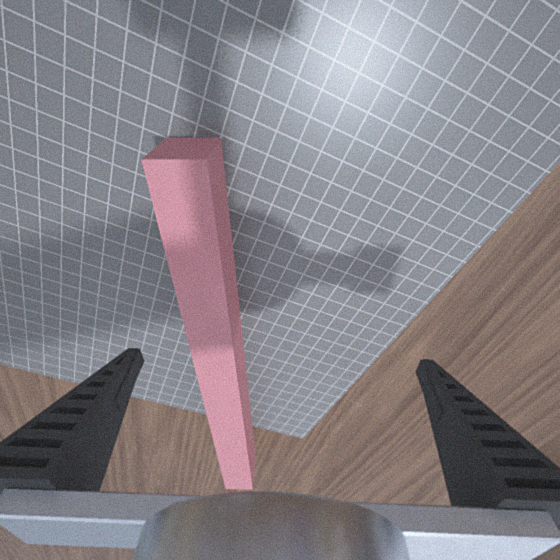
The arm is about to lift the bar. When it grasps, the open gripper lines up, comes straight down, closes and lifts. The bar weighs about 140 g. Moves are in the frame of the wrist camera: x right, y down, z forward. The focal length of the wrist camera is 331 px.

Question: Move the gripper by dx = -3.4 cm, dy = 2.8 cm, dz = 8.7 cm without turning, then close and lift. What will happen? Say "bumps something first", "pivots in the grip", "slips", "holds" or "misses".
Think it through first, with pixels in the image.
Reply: Open fingertips: (145, 368) and (304, 374)
Their height above the table: 0.8 cm
Way in: clear.
The fingers overlap it by 1.9 cm from their tips.
Width at the pads: 2.1 cm
Once gripped, the pads press on it head-on.
Weight: about 140 g
Center of mass: (224, 373), 0.6 cm horizontally from the middle of where it's gripped
The pads can hold that.
Answer: holds

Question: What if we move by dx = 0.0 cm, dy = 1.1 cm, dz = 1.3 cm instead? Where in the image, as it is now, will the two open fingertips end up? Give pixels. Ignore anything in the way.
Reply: (156, 375) and (404, 385)

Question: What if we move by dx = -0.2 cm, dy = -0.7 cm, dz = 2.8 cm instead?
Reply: (163, 325) and (386, 334)

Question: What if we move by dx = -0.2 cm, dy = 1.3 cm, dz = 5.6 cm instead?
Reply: (183, 354) and (370, 362)

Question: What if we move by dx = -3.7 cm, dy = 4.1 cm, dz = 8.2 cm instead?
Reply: (137, 392) and (300, 398)

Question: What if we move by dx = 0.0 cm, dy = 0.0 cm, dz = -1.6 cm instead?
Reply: (121, 366) and (439, 378)

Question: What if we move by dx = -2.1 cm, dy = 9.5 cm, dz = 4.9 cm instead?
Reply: (141, 520) and (336, 529)

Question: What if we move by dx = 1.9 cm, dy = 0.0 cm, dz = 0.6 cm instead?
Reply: (200, 351) and (462, 361)
